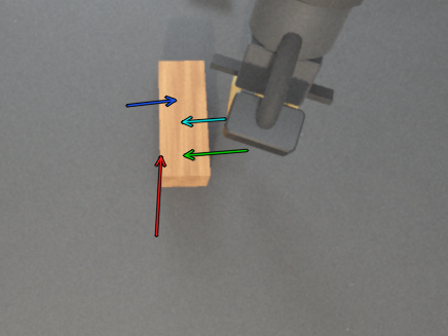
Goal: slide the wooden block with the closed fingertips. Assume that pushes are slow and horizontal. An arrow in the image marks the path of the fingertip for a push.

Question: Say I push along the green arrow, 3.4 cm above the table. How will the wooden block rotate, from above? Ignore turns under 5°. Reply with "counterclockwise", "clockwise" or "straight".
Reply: clockwise
